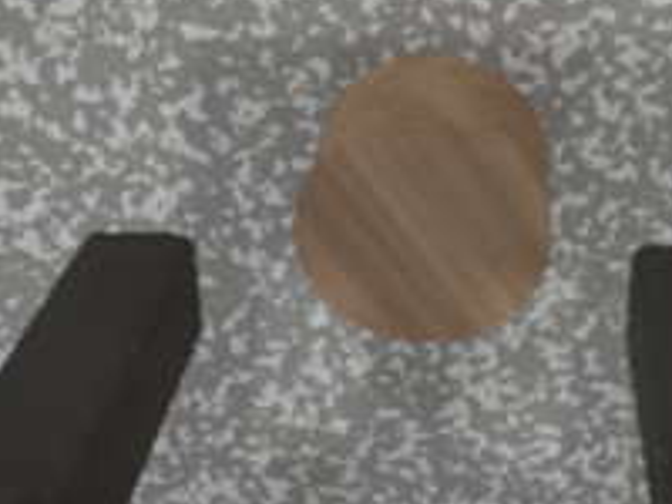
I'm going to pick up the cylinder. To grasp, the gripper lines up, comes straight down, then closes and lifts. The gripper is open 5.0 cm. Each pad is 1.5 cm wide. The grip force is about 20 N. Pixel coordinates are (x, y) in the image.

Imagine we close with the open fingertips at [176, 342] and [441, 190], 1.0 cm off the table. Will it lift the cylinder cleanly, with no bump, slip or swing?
No
